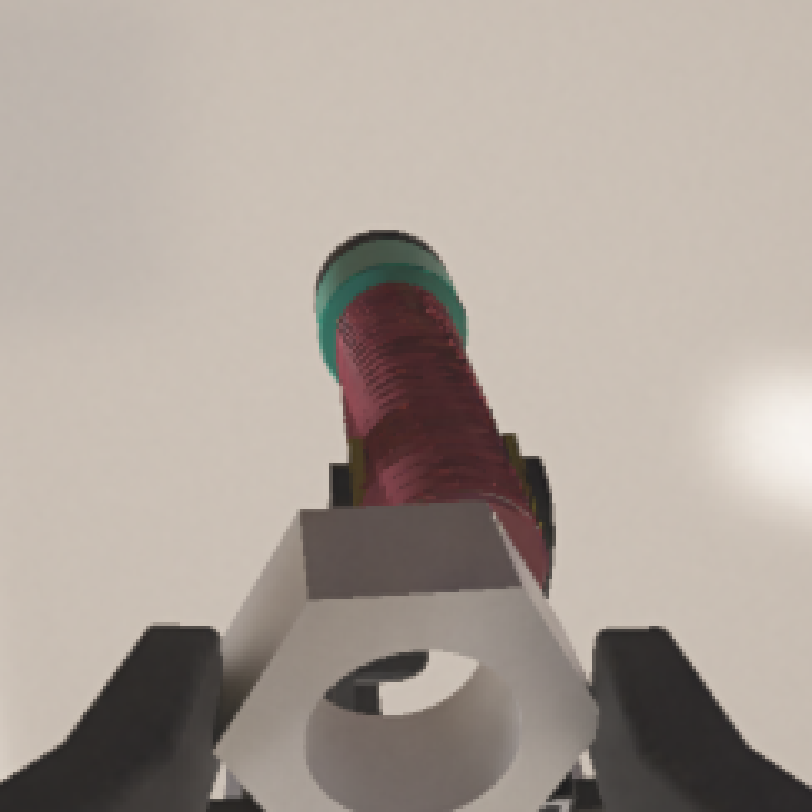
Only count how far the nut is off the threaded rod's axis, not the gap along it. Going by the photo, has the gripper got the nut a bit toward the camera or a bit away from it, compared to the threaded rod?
A bit away from the camera, 5 mm.

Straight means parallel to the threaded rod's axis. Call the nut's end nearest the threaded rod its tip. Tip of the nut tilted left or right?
Left

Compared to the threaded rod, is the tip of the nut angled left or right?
Left.

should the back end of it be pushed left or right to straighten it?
left

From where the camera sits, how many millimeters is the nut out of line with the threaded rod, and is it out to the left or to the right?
10 mm, to the left
